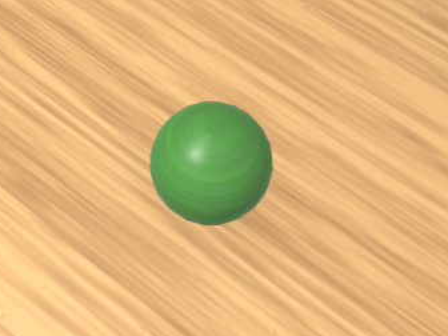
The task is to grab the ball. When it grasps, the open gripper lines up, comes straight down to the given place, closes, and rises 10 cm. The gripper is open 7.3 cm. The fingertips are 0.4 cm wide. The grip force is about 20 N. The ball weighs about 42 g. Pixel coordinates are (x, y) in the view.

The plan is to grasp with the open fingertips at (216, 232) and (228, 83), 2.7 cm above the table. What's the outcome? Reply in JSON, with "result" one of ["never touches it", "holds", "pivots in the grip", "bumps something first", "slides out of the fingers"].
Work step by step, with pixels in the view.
Way in: clear.
The fingers overlap it by 2.4 cm from their tips.
Width at the pads: 5.0 cm
Once gripped, the pads press on it about 15° from head-on.
Weight: about 42 g
Center of mass: (211, 163), 0.5 cm horizontally from the middle of where it's gripped
The pads can hold that.
Answer: {"result": "holds"}
